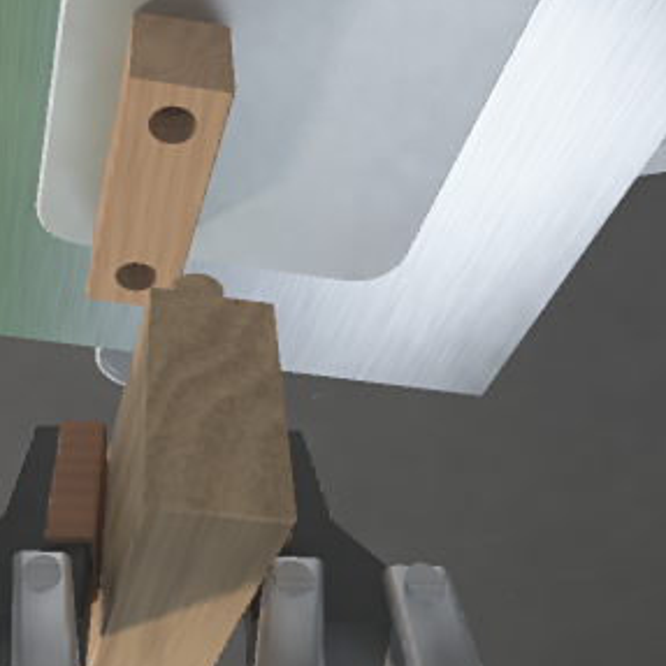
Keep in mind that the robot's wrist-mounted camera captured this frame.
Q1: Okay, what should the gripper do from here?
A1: Move the held panel 3.4 mm to the left and 5.8 mm further from the camera. Then slide it straight in.
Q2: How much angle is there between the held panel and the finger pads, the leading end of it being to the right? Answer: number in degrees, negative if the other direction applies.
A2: 0
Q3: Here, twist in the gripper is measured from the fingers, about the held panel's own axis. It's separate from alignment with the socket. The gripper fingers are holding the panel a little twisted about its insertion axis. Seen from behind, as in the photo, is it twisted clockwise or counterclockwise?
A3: Clockwise
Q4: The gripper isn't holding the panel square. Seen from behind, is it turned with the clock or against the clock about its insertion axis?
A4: It's turned with the clock.
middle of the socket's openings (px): (153, 207)
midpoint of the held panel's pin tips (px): (168, 377)
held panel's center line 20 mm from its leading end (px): (166, 499)
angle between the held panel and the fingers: 12°
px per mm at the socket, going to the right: 5.0
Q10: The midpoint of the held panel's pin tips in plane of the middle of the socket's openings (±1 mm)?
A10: no
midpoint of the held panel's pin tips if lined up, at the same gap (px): (146, 397)
